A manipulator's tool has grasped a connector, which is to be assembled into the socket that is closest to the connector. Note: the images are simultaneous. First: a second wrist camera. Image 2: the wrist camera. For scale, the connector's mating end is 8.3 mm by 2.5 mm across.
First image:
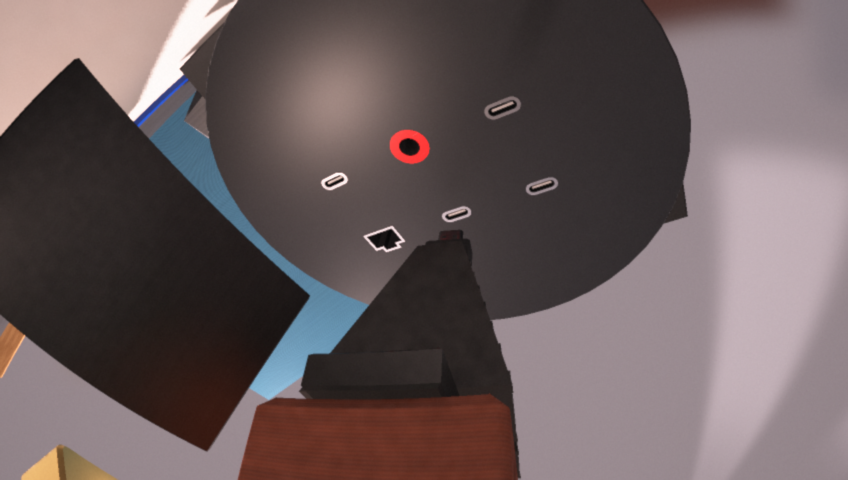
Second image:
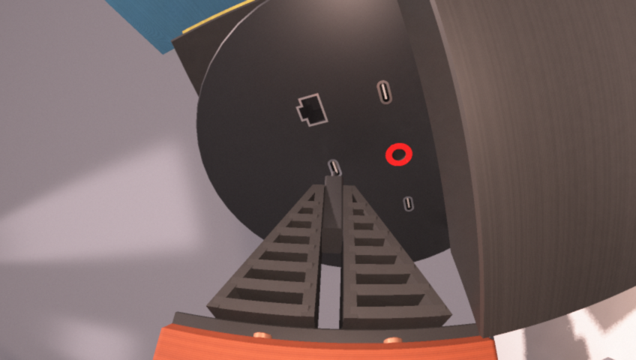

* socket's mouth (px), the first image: (456, 214)
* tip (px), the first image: (451, 232)
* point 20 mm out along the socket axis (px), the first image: (450, 257)
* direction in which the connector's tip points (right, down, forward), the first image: [0.14, -0.70, 0.71]
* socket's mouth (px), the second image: (334, 168)
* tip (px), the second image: (334, 178)
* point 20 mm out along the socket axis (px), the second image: (332, 196)
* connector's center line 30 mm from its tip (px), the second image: (332, 227)
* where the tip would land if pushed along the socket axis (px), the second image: (334, 166)
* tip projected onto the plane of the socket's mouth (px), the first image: (453, 214)
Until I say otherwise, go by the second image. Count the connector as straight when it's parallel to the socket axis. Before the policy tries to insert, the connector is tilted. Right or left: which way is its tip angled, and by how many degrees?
Left, 1.8 degrees
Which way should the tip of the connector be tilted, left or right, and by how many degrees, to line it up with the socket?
Right, 1.8 degrees
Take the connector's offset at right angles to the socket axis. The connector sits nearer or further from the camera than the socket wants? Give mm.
Nearer, 1 mm.
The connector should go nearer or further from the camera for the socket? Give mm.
Further, 1 mm.
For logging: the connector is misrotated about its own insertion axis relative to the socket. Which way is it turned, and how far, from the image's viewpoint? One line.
clockwise 18.1 degrees
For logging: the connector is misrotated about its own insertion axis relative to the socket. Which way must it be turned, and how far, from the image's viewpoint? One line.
counterclockwise 18.1 degrees
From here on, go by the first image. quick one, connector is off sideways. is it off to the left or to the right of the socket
to the left
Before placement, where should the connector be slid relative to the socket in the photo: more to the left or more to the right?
It should be slid more to the right.
